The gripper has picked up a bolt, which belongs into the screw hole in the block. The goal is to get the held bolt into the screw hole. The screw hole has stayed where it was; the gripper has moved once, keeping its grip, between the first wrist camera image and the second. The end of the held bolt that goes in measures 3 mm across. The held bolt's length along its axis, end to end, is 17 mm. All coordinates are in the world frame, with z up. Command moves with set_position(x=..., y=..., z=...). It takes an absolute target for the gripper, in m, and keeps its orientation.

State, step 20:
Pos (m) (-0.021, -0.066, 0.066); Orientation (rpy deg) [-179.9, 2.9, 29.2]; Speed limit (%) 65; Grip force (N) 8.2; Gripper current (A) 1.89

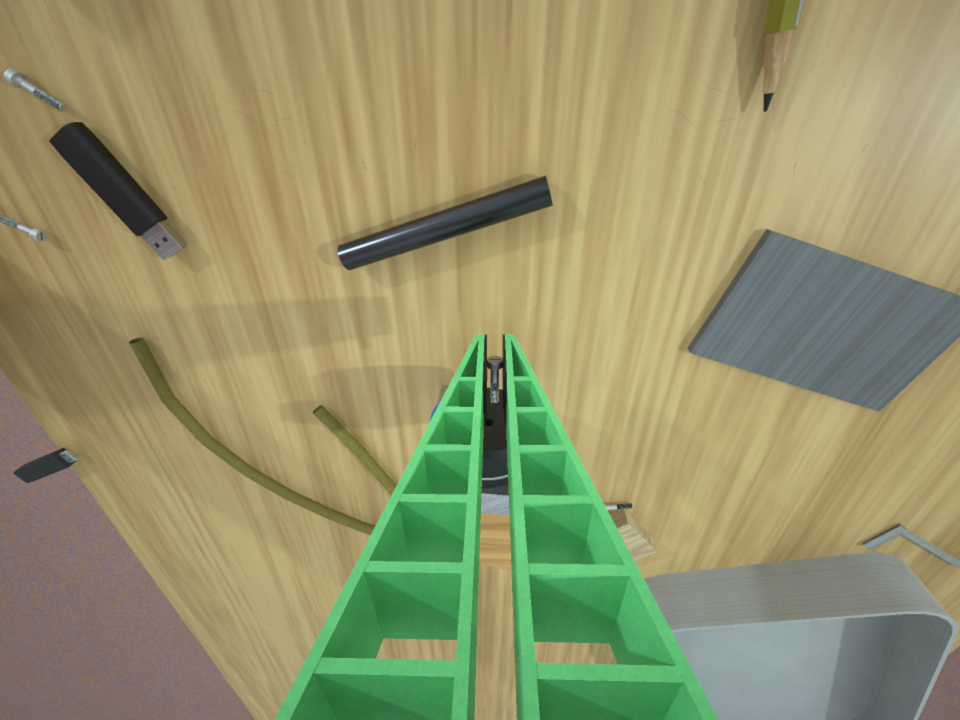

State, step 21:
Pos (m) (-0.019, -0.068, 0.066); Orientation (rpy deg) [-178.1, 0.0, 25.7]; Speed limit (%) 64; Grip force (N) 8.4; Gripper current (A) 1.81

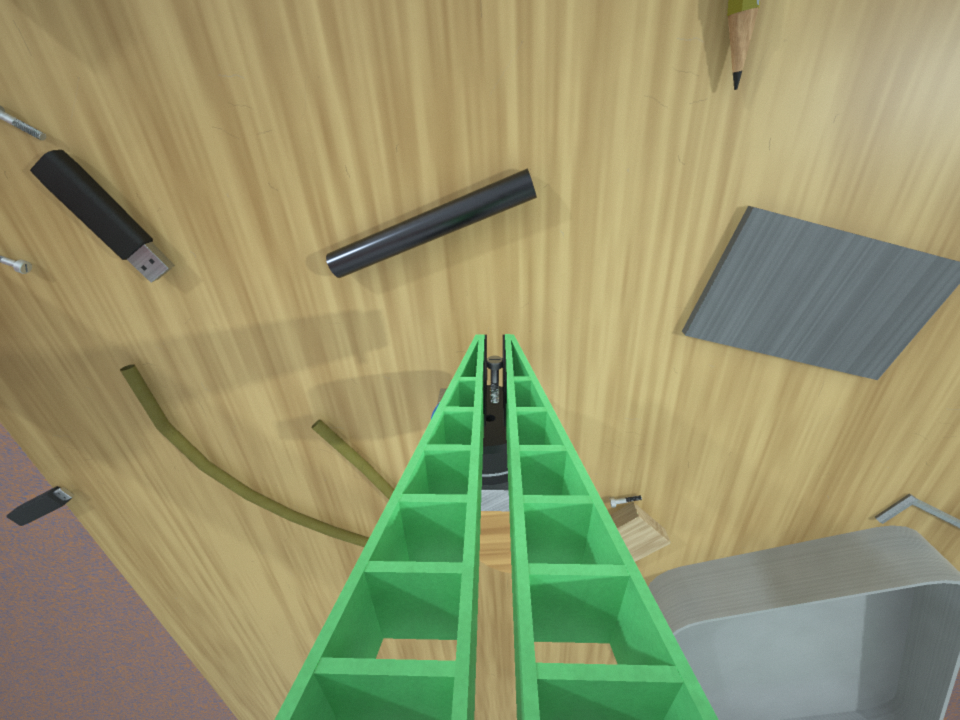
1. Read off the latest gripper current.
1.81 A
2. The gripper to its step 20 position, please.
set_position(x=-0.021, y=-0.066, z=0.066)
